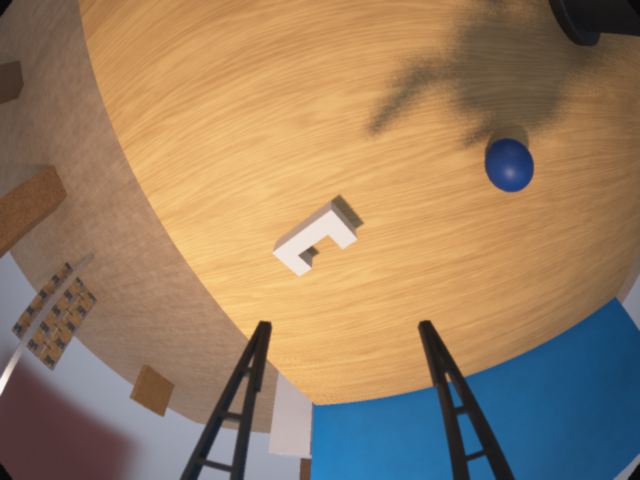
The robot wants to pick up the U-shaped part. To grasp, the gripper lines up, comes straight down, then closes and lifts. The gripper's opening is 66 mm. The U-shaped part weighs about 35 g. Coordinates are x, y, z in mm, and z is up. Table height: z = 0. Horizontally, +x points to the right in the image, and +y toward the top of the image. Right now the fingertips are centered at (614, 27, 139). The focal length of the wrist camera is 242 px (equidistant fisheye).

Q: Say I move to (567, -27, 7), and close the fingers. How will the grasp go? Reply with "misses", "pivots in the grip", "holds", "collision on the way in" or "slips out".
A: holds
